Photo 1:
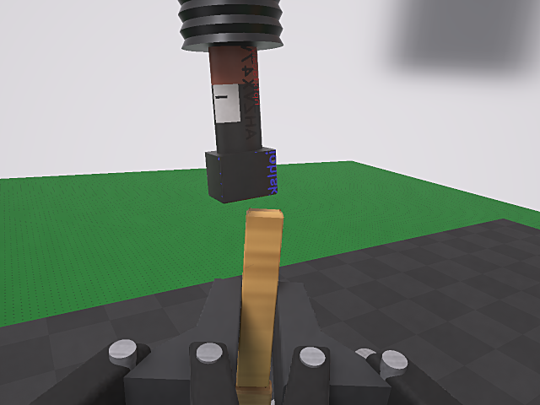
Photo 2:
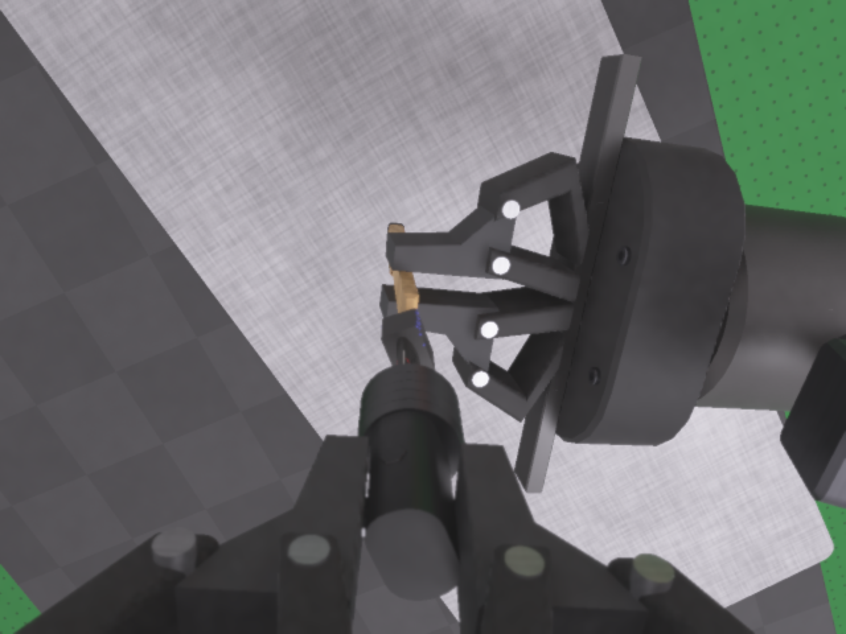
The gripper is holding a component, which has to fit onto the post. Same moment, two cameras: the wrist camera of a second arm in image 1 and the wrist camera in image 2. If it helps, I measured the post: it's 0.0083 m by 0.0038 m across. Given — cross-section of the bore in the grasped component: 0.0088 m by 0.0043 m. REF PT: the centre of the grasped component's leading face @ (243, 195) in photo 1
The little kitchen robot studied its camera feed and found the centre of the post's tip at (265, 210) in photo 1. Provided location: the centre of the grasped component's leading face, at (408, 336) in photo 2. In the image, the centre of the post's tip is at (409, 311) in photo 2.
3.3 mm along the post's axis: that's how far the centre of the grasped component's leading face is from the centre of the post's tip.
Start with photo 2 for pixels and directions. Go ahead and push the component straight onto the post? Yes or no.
No. Tilt the component's back end 4° to the right and 6° toward the viewer, pivoting on its leading end. Twist it 26° clockwise, as seen from its back end. Move the component 0.1 cm to the right and 0.5 cm toward the viewer. Then slide it straight on.
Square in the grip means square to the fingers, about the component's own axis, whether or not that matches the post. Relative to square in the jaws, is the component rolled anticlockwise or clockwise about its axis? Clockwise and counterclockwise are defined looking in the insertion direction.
Anticlockwise
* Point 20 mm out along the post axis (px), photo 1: (271, 118)
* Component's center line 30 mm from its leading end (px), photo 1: (233, 48)
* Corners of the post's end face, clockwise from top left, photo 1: (249, 207), (280, 209), (281, 213), (249, 211)
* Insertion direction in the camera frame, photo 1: [-0.07, 0.95, 0.30]
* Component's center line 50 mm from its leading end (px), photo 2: (411, 477)
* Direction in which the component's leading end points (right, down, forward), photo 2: [-0.03, -0.43, 0.90]
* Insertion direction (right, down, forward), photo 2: [-0.08, -0.33, 0.94]
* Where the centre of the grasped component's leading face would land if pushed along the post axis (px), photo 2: (407, 331)
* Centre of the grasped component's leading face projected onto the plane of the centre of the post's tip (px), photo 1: (242, 209)
